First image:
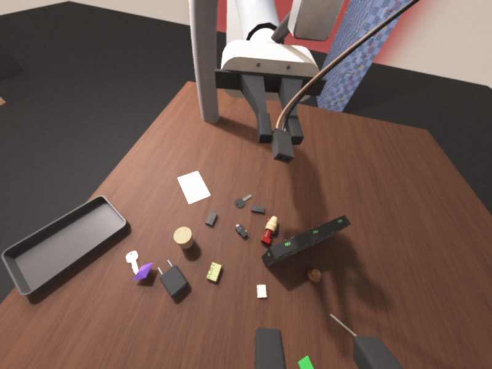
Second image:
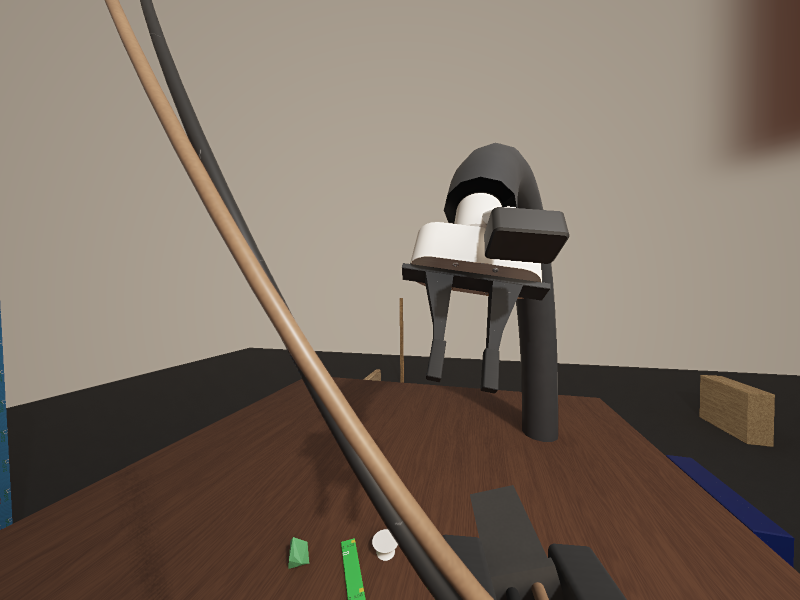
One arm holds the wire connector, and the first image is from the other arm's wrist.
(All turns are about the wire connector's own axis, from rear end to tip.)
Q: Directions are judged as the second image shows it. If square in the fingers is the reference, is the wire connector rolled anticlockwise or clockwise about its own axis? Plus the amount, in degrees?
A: 17.2° anticlockwise
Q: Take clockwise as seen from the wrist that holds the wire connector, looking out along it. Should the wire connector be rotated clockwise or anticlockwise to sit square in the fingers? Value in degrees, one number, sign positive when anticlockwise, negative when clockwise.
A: -17.2
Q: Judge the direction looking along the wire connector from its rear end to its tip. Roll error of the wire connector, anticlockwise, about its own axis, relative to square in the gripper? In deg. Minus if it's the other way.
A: 17.2
